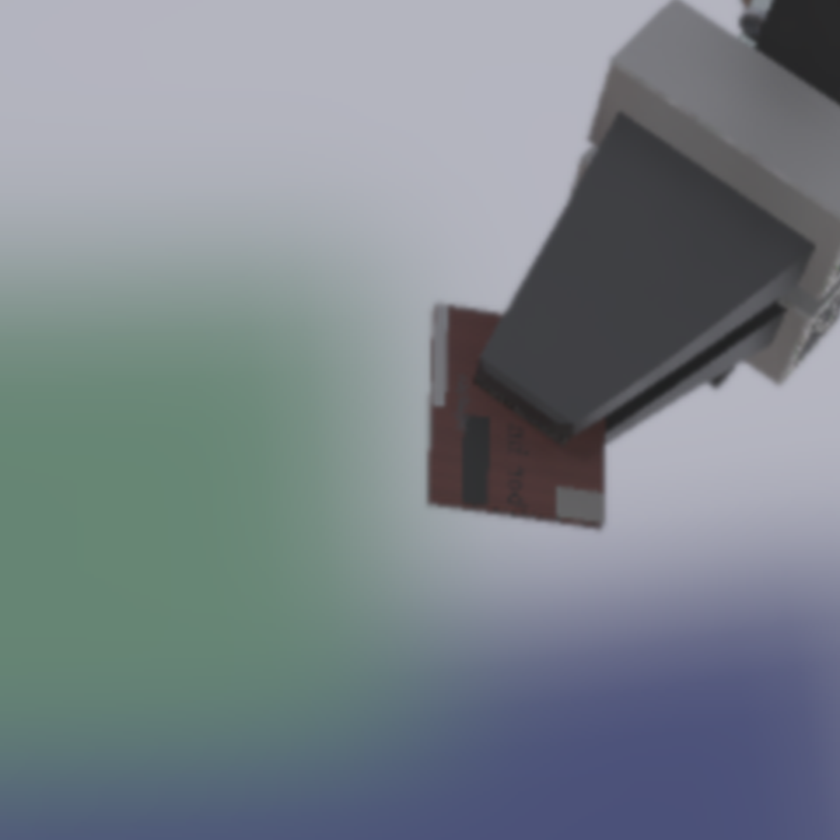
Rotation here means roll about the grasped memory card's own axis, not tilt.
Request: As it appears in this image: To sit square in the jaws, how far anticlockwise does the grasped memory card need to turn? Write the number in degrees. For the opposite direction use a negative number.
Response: 3.9
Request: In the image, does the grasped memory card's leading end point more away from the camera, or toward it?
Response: Toward
